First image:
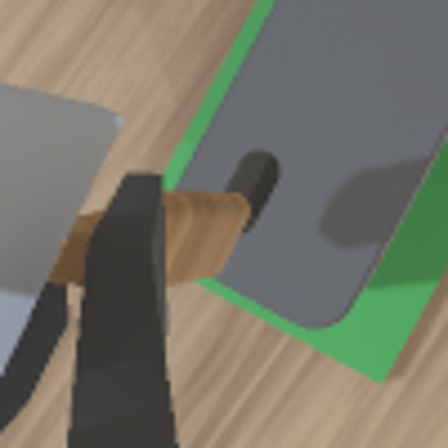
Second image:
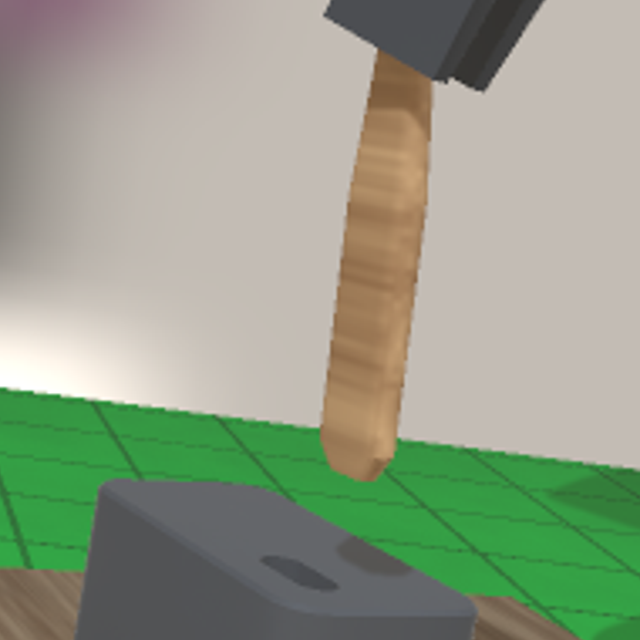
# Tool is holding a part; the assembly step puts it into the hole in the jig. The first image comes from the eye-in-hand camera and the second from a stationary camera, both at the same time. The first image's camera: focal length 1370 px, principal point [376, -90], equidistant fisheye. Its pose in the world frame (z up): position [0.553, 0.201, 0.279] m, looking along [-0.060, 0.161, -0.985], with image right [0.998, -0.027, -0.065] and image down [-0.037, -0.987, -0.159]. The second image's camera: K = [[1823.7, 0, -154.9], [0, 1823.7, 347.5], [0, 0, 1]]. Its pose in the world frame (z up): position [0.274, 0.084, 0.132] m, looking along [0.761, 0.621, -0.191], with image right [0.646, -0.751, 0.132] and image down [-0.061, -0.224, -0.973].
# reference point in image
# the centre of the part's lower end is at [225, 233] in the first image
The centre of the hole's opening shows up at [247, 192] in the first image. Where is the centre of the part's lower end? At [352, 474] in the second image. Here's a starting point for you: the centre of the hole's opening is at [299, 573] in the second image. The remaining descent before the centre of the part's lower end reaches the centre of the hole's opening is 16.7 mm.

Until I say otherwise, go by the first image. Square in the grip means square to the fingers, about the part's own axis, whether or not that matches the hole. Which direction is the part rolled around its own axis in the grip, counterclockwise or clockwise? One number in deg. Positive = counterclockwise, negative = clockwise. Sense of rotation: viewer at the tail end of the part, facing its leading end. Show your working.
Across its leading end, its midline runs from [214, 257] to [237, 210]
Square in the fingers, that would run from [224, 260] to [227, 207]
So it's rolled about 24° clockwise
Final answer: -24
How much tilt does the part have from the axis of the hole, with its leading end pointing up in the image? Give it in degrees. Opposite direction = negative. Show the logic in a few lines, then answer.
Leading end at [225, 233]
50 mm back along its center line: [132, 244]
If it were straight, that would be at [150, 265]
The difference has a component of 20.5 px up in the image
At about 8.61 px/mm, that's 20.5 / 8.61 = 2.4 mm
Its tail end leans asin(2.4 / 50) = 3° that way, so its leading end points down in the image
Final answer: -3
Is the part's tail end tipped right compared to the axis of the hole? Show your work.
Leading end at [225, 233]
50 mm back along its center line: [132, 244]
If it were straight, that would be at [150, 265]
The difference has a component of 18.2 px left
At about 8.46 px/mm, that's 18.2 / 8.46 = 2.2 mm
Its tail end leans asin(2.2 / 50) = 3° that way, so its leading end points right
Final answer: no
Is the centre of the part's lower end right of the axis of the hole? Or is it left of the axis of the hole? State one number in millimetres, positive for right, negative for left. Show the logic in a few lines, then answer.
Leading end at [225, 233], hole at [247, 192]
Gap along the axis ≈ 16.7 mm
Pushed straight in, it lands at [243, 226]
Its miss has a component of 3.5 px left
Scale that way ≈ 6.08 px/mm
Offset = 3.5 / 6.08 = 0.6 mm
Final answer: -0.6
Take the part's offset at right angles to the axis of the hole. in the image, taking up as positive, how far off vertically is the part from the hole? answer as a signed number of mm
-5.5 mm
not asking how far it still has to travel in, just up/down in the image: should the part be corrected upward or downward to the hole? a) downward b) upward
b
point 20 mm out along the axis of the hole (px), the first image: [226, 198]
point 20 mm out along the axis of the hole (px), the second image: [324, 441]
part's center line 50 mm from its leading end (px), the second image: [396, 122]
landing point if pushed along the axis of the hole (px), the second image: [331, 585]
